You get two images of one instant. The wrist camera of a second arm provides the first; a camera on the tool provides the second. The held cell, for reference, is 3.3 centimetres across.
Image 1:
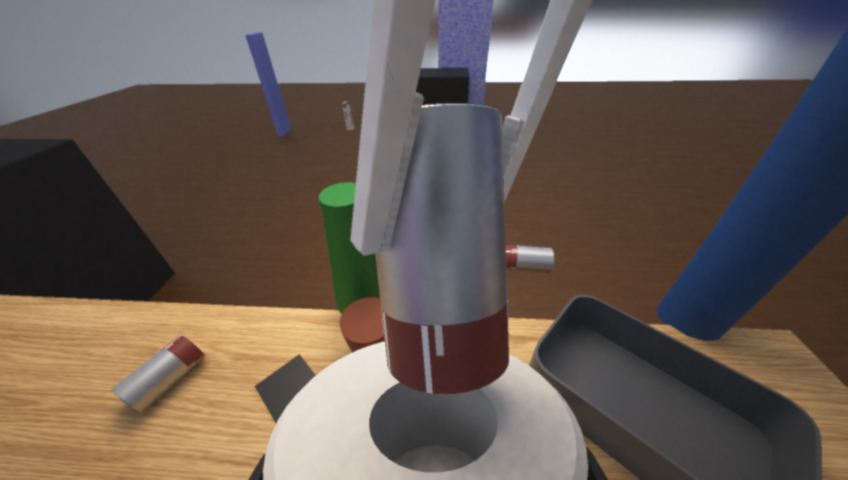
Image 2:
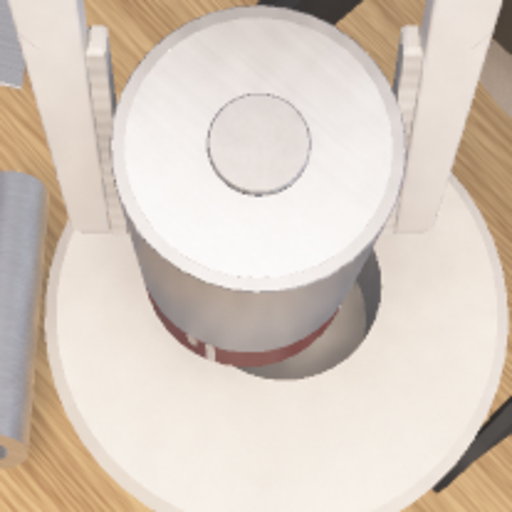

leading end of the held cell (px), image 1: [447, 355]
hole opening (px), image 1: [433, 413]
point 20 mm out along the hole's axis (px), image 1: [430, 344]
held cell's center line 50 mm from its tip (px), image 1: [434, 169]
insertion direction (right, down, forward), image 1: [0.03, 0.98, 0.18]
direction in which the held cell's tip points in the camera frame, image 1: [0.08, 0.98, 0.16]
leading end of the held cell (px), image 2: [246, 267]
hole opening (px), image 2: [284, 284]
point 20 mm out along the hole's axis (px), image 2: [288, 253]
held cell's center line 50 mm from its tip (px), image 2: [255, 175]
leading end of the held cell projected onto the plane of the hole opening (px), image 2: [245, 287]
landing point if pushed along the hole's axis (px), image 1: [448, 400]
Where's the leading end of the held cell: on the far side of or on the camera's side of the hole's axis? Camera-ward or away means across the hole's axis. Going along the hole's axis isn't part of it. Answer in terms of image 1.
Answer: far side
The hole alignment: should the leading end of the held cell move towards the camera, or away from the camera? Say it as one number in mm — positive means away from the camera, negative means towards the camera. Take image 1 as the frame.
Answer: -5.1
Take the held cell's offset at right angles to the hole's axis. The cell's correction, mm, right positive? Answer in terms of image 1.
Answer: -4.3 mm
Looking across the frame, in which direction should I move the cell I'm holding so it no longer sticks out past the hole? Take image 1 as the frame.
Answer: To the left.
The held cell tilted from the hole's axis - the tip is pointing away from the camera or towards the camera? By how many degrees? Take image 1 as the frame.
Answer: towards, 1 degree
